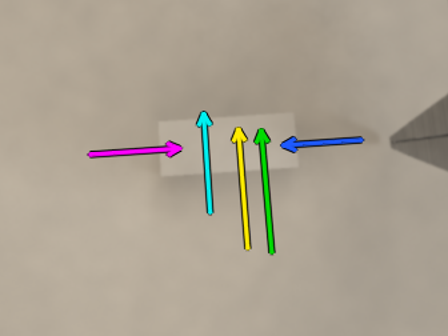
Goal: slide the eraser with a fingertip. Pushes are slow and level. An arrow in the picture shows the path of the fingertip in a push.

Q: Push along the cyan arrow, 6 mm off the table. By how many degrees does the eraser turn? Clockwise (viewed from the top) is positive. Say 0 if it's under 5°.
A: 47
